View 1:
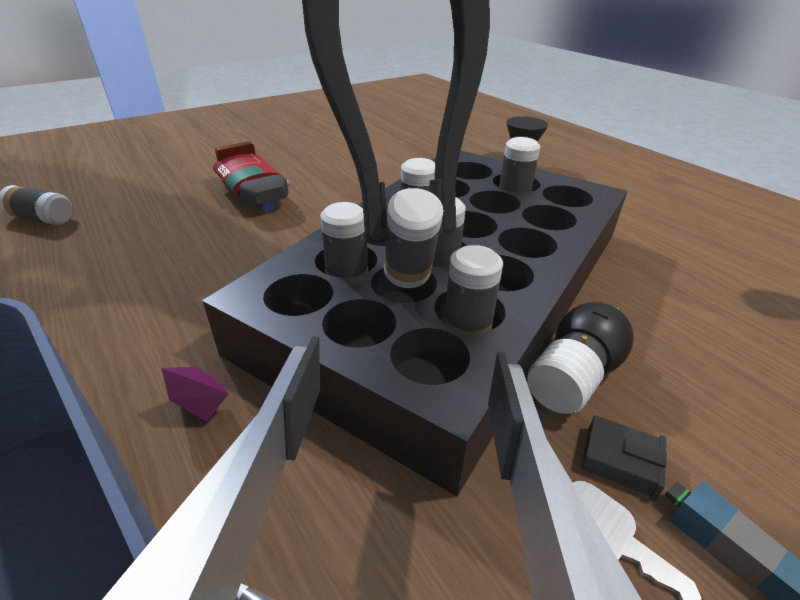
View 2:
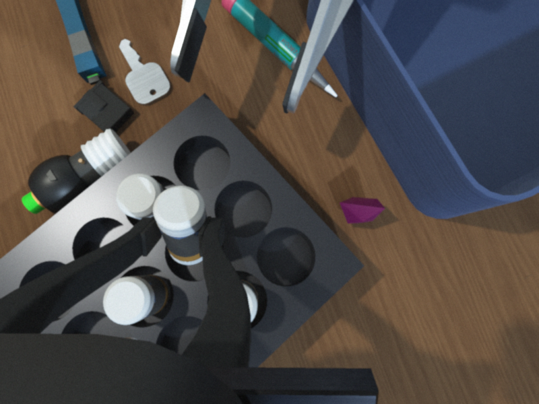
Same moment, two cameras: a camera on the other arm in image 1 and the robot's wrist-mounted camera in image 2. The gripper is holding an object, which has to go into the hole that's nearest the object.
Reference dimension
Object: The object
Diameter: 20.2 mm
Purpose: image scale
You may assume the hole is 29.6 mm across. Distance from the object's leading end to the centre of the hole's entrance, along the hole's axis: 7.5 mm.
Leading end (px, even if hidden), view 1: (407, 271)
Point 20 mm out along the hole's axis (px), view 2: (186, 249)
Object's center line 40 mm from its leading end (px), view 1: (415, 207)
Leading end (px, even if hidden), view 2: (190, 246)
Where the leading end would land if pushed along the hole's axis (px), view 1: (406, 284)
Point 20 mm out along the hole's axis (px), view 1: (405, 243)
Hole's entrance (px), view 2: (194, 251)
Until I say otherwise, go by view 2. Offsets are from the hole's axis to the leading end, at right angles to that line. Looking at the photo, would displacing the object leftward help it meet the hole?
No
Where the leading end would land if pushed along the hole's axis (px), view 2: (193, 247)
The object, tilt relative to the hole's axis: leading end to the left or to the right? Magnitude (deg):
Left, 2 deg
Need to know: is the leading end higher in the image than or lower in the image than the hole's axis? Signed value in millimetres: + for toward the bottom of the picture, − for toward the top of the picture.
-2.1
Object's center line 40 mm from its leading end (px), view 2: (178, 206)
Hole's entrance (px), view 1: (403, 282)
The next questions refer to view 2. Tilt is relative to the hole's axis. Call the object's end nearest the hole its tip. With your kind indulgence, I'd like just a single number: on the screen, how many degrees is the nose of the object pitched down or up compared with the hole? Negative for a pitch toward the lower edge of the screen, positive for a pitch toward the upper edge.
-20°
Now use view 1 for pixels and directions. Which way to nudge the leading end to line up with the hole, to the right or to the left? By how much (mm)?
Left, 1.2 mm
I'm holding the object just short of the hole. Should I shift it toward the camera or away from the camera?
I should shift it away from the camera.
